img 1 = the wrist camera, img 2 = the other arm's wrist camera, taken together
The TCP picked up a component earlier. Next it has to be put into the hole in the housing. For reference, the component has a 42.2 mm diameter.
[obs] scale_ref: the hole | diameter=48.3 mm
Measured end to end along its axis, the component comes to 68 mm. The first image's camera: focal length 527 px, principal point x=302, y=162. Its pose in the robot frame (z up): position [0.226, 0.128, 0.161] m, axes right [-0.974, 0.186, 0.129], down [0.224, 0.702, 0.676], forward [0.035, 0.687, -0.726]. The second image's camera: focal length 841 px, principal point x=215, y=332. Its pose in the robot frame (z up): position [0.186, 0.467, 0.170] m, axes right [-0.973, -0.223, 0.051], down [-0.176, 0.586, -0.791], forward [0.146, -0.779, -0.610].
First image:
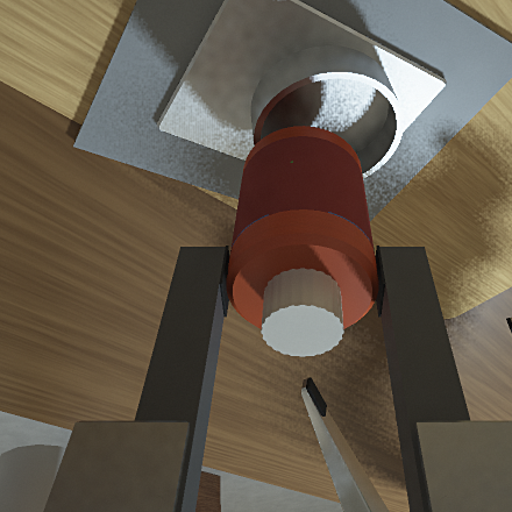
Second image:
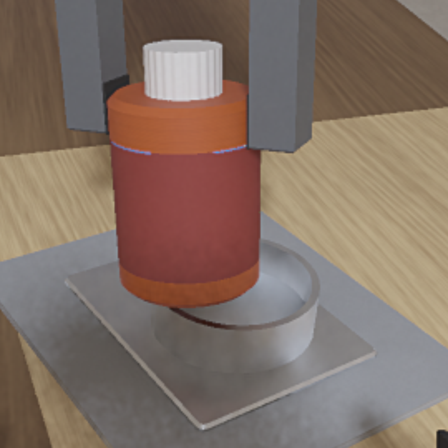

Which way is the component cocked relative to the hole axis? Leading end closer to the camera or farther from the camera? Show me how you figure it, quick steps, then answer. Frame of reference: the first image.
If it were straight, the component would be seen about 45° from end-on
It's seen about 37° from end-on
Its rear end leans 45 - 37 = 8° closer to the camera, so its leading end points farther from the camera
Final answer: farther

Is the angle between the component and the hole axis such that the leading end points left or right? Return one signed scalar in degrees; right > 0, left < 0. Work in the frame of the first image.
6

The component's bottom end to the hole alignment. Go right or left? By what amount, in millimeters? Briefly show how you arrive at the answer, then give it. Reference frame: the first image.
Leading end at x=302, y=173, hole at x=329, y=136
Gap along the axis ≈ 3.9 mm
Pushed straight in, it lands at x=301, y=165
Its miss has a component of 33.9 px left
Scale that way ≈ 2.8 px/mm
Offset = 33.9 / 2.8 = 12.1 mm
Final answer: right, 12.1 mm

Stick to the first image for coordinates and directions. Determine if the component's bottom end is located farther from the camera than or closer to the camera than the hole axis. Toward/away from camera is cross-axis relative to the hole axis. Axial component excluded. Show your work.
The first image: leading end at x=302, y=173, hole at x=329, y=136
The second image: leading end at x=189, y=280, hole at x=235, y=278
Let g be the gap along the axis, d the offset away from the first image's camera, and s the offset to the right in the first image
s ≈ -12.1 mm
In the first image it looks 10.2 mm out along the axis: 0.66 g + 0.75 d + 0.04 s = 10.2
In the second image it looks -1.5 mm out along the axis: 0.83 g - 0.55 d - 0.1 s = -1.5
Solving: g = 3.9 mm, d = 10.8 mm
Final answer: farther
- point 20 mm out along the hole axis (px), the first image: x=339, y=176
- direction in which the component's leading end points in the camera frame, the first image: [0.00, -0.58, 0.81]
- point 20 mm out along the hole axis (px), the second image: x=240, y=223
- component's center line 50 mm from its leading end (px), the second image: x=184, y=114
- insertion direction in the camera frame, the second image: [-0.05, 0.79, 0.61]
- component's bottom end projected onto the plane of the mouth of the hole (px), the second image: x=189, y=290
